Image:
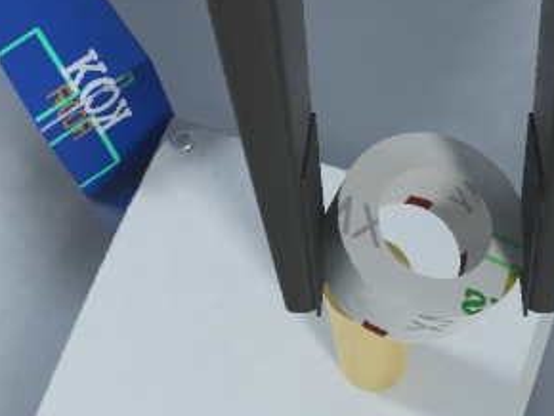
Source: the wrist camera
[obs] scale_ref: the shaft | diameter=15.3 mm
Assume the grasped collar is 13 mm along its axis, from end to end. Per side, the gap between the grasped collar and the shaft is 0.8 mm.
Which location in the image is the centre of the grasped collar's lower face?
(408, 254)
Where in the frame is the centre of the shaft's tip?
(367, 278)
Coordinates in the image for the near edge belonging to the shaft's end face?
(367, 322)
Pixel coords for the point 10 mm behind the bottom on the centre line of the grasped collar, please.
(429, 229)
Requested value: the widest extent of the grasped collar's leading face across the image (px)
184 px
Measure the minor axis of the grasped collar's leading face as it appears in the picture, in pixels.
162 px
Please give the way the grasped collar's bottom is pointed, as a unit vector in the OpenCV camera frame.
[-0.32, 0.30, 0.90]
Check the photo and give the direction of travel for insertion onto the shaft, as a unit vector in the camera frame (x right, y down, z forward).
[-0.03, 0.30, 0.95]
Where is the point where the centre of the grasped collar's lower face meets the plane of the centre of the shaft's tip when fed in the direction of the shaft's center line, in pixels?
(406, 285)
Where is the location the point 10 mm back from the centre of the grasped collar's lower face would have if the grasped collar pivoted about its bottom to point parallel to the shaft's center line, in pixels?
(409, 229)
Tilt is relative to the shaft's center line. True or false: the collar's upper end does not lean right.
false
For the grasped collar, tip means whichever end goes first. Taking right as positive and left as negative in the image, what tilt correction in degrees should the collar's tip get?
17°
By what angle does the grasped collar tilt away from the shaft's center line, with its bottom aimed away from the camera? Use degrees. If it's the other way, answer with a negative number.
0
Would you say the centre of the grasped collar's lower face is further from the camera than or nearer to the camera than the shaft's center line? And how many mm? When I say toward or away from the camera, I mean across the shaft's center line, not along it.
nearer, 1 mm
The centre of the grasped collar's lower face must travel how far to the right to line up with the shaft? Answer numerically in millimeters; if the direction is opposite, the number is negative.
-7
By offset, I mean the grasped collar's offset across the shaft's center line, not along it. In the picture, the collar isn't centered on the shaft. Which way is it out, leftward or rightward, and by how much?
Rightward, 7 mm
